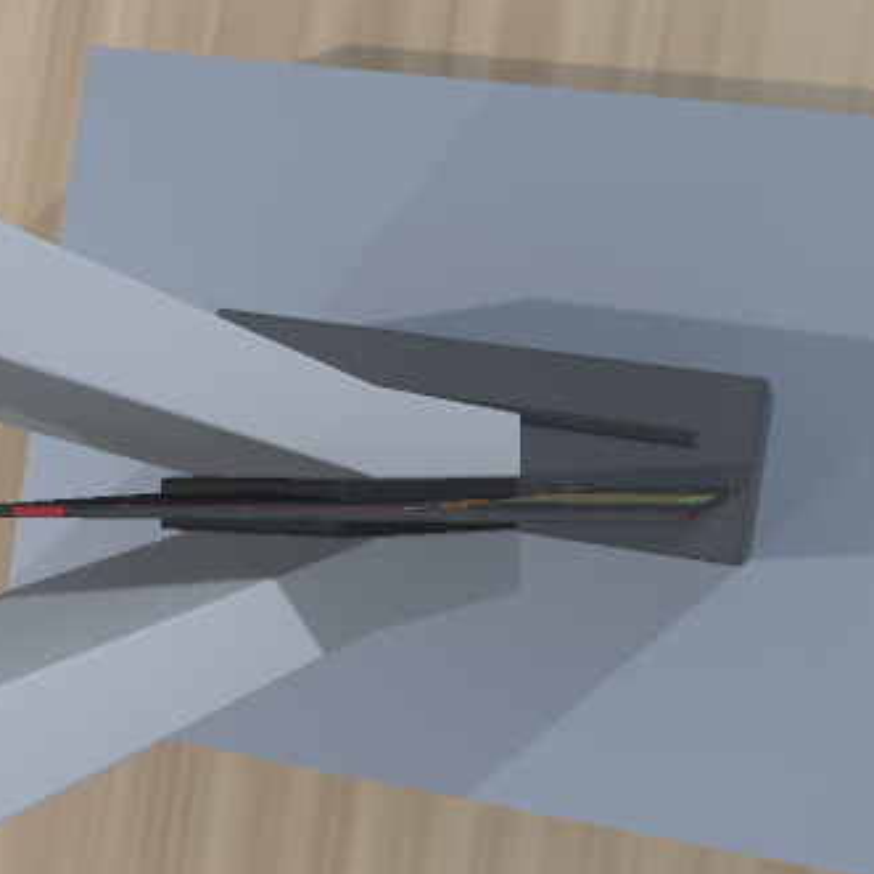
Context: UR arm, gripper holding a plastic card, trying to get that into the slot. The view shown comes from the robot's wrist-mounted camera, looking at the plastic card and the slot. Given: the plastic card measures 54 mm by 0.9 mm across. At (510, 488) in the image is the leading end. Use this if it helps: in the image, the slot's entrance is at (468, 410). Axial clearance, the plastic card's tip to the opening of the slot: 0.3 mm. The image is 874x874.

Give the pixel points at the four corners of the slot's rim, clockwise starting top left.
(265, 377), (686, 435), (685, 447), (264, 387)

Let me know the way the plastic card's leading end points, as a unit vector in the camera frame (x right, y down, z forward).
[0.25, 0.00, 0.97]

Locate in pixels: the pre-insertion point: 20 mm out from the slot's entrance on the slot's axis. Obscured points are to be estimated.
(434, 400)

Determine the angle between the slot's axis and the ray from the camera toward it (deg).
11°

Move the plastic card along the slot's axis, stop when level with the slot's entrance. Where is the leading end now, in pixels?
(510, 488)

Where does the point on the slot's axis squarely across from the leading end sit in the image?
(468, 410)

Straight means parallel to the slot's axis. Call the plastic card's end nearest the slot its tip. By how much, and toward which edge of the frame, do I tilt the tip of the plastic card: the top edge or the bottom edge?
2° toward the bottom edge

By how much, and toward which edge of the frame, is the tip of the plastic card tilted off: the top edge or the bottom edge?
2° toward the top edge

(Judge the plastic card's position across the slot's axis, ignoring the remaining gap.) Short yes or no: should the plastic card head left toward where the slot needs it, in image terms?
Yes

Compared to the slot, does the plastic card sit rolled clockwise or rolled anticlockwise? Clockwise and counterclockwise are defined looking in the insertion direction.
anticlockwise

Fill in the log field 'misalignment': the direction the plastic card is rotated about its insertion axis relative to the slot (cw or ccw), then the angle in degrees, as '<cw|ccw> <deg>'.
ccw 8

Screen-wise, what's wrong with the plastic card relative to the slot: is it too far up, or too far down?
It's too far down on the screen.

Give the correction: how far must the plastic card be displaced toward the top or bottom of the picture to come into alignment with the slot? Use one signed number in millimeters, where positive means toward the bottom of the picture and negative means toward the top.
-9.4 mm

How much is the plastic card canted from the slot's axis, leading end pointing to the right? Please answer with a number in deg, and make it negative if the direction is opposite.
0
